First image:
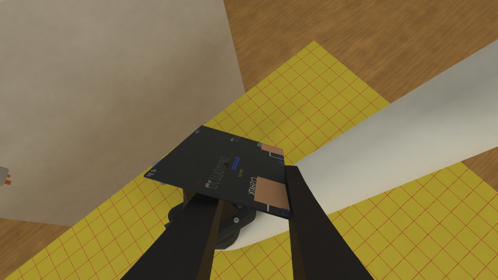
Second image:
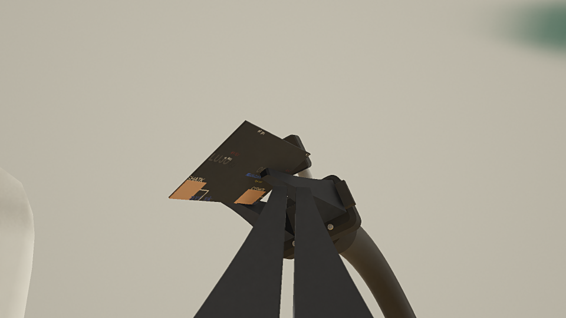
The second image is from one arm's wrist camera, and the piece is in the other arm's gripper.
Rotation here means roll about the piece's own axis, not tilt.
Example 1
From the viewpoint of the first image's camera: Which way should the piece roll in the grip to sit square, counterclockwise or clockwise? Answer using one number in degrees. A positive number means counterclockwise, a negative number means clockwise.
14
